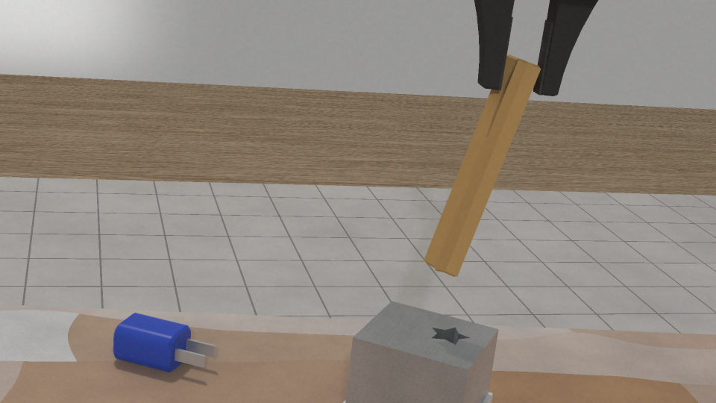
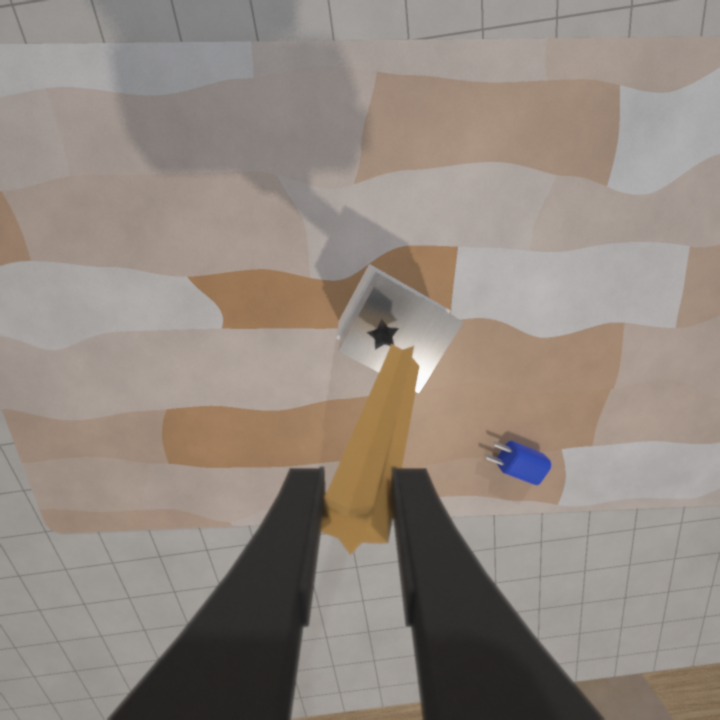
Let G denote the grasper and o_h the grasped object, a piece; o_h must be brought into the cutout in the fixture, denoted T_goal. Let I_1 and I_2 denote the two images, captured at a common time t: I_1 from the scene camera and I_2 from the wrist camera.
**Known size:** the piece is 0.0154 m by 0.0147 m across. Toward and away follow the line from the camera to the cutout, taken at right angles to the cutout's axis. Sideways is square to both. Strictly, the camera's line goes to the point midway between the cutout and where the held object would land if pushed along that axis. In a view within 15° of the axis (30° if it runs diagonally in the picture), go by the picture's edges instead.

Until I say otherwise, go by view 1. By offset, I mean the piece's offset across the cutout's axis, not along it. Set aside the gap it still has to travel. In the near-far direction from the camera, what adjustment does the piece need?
Move it nearer the camera.
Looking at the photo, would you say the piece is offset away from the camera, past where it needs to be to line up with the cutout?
Yes
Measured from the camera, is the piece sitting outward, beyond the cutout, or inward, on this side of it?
Outward
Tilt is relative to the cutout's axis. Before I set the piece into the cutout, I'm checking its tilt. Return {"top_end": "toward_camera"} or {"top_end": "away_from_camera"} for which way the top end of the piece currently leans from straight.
{"top_end": "away_from_camera"}
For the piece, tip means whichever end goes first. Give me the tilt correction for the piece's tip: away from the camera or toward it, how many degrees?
Away from the camera, 9°
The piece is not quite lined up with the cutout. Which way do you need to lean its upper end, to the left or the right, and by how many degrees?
To the left, 13°
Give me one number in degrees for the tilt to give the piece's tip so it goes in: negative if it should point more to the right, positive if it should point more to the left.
-13°
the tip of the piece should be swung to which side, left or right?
right
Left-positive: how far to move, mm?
-6.3 mm
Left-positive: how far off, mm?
6.3 mm
